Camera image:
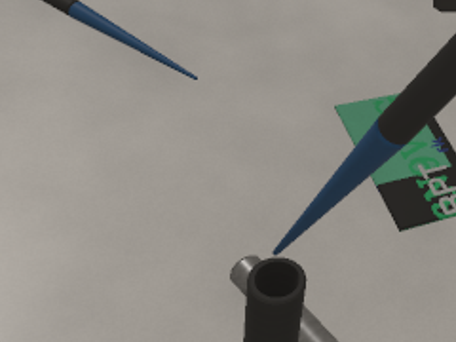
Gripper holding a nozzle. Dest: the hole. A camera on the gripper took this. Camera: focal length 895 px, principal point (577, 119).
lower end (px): (275, 252)
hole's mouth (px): (277, 279)
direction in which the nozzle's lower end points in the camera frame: [-0.59, 0.48, 0.65]
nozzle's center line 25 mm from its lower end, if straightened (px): (283, 164)
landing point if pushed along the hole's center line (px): (274, 266)
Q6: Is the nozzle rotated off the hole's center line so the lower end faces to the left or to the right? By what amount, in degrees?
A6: 18.3 degrees left
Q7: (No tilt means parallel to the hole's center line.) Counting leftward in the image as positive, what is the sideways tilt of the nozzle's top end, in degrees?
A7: -18.3°
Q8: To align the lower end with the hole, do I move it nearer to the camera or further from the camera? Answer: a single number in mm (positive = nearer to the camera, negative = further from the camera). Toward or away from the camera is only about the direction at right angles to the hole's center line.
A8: 2.9
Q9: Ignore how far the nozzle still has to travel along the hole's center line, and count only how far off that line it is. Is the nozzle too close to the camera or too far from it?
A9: Too far
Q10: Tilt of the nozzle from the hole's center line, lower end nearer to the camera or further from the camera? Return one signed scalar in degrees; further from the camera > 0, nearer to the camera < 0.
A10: 11.3
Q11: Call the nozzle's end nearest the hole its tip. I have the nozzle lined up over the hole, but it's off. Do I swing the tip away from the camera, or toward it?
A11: Toward the camera.
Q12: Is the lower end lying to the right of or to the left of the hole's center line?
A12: left
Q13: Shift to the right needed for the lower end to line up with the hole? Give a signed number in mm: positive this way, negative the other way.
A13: 0.8
